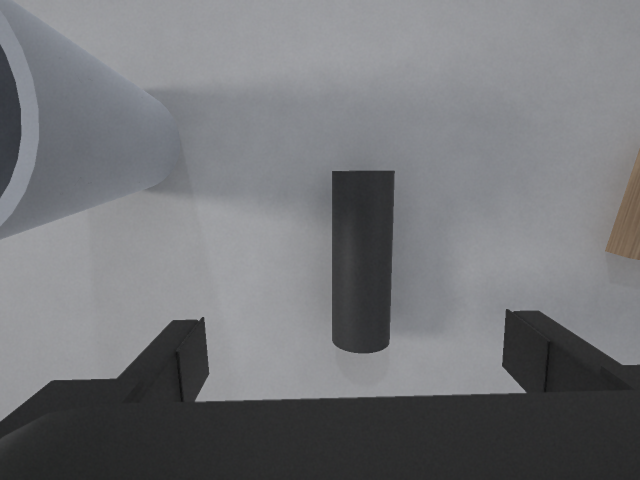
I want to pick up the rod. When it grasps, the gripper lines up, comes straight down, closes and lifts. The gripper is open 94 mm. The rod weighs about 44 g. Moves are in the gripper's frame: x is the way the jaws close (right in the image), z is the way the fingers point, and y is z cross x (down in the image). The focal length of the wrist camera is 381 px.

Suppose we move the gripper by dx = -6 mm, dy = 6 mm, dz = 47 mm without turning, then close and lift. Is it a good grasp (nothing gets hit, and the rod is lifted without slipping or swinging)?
No

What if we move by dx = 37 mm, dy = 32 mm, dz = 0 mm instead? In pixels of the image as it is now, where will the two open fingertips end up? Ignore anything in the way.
(325, 431) and (608, 424)

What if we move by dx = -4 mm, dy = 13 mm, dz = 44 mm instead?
(229, 326) and (444, 320)
